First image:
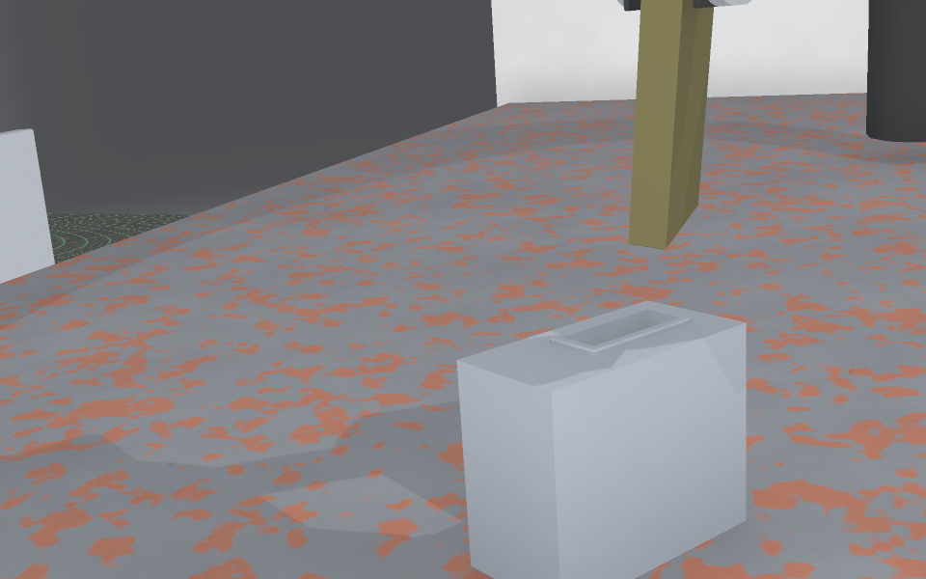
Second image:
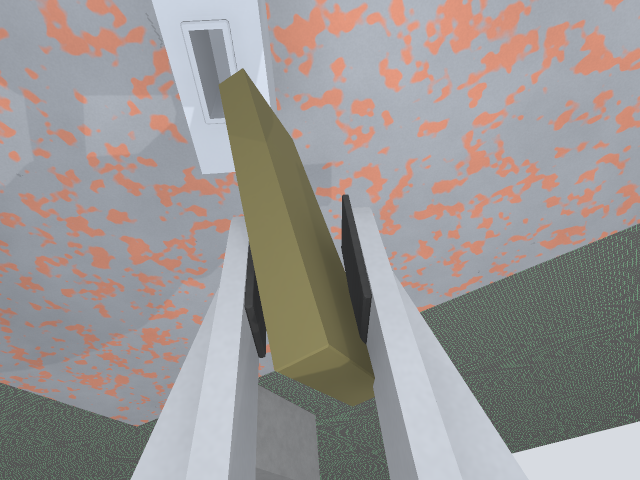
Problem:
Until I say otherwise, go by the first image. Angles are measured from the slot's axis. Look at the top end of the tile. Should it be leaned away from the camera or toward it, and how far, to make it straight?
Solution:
Away from the camera, 11 degrees
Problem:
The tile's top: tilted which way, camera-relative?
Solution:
Toward the camera.
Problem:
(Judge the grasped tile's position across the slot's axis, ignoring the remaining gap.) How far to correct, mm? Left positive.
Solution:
8.1 mm
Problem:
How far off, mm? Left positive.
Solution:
-8.1 mm
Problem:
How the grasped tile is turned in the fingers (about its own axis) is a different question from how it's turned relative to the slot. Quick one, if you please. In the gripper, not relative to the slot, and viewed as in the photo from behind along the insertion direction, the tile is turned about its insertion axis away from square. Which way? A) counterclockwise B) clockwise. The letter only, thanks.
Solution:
A
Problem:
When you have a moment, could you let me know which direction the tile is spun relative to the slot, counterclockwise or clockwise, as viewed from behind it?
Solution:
Counterclockwise
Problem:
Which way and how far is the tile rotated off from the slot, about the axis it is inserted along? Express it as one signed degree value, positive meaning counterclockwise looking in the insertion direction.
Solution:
+26°
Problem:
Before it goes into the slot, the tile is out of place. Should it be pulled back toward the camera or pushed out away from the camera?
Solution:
Pushed out
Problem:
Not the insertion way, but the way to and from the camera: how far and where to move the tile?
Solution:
9.2 mm farther from the camera
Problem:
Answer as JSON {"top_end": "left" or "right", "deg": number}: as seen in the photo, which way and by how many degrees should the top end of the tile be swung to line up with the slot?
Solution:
{"top_end": "left", "deg": 4}
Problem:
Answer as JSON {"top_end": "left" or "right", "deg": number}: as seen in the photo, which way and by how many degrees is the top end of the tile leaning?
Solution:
{"top_end": "right", "deg": 4}
